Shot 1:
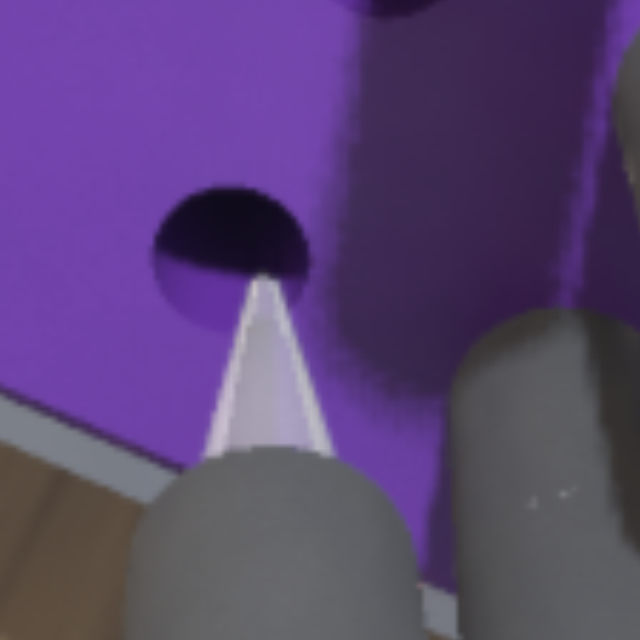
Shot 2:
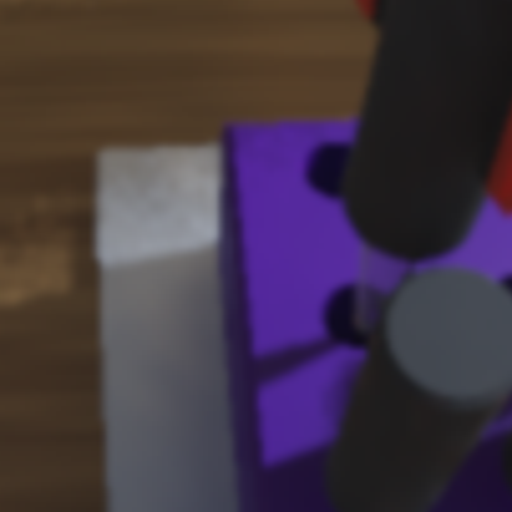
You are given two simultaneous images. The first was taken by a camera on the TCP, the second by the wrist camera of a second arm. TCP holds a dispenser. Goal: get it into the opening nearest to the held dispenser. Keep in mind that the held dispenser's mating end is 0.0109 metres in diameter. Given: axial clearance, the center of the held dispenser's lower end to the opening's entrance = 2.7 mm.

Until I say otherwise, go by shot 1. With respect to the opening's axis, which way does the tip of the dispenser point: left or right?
Left
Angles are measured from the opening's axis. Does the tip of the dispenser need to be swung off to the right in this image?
Yes.
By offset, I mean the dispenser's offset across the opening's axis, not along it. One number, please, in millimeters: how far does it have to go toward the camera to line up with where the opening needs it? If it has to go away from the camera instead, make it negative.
+0.9 mm
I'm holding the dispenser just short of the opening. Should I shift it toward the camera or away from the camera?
I should shift it toward the camera.
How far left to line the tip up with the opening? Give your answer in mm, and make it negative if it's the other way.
+2.7
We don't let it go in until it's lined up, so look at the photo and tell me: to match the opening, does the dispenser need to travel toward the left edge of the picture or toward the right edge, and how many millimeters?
Toward the left edge, 2.7 mm
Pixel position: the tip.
(264, 290)
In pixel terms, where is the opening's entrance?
(230, 260)
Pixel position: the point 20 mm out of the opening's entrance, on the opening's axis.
(213, 371)
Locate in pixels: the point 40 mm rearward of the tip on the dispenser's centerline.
(272, 573)
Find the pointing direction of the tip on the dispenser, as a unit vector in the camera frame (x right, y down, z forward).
[0.04, -0.32, 0.94]
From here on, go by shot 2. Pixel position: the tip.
(362, 325)
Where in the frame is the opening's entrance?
(358, 315)
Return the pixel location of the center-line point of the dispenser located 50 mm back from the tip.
(425, 157)
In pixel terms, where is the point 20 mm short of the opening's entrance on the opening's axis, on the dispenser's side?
(377, 252)
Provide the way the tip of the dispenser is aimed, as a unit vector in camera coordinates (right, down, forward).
[-0.04, 0.40, 0.92]
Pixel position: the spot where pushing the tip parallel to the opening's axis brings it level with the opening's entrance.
(360, 332)
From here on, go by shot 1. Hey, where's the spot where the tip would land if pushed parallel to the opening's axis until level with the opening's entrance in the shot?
(266, 276)
